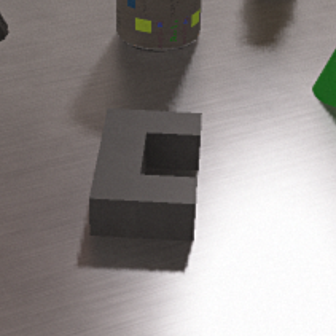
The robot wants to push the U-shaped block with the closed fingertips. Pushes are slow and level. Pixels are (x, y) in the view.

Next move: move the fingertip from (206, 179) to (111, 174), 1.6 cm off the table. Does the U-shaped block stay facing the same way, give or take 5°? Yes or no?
No
